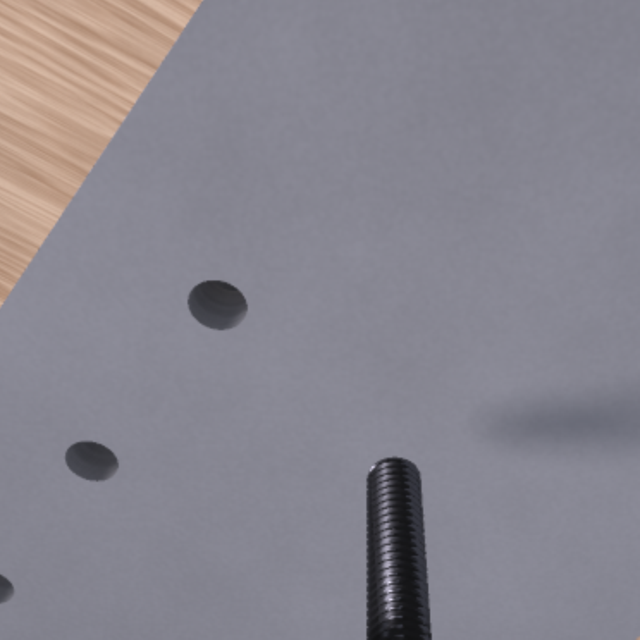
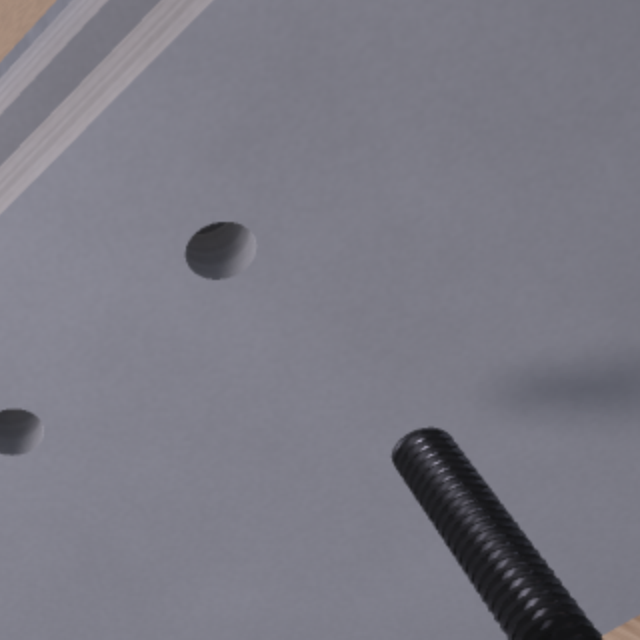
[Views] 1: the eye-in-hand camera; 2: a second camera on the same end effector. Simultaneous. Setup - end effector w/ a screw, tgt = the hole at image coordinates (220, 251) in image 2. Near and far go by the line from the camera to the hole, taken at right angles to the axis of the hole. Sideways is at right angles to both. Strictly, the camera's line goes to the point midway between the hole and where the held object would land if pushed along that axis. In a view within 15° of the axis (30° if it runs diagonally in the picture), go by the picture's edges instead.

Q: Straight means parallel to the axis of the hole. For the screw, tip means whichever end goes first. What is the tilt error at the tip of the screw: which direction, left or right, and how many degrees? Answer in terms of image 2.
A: Left, 4°
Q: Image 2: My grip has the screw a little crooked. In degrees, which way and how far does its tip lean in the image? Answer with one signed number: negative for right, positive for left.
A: 4°
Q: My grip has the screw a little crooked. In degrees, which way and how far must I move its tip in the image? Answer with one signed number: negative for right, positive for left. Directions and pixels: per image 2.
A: -4°
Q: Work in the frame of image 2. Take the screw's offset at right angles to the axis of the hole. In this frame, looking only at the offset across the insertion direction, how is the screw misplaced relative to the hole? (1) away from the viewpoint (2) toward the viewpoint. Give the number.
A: 1
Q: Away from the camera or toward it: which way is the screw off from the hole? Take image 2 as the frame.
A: away
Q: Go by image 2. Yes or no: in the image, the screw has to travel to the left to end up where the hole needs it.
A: Yes
